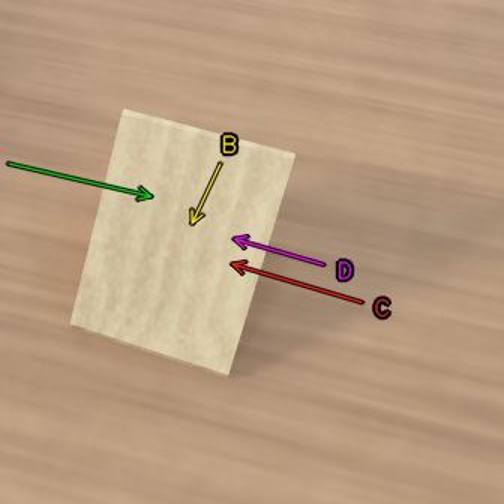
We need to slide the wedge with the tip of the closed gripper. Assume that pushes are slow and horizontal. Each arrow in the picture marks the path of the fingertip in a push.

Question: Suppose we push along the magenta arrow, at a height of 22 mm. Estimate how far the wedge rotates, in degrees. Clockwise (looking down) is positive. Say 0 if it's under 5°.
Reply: 0
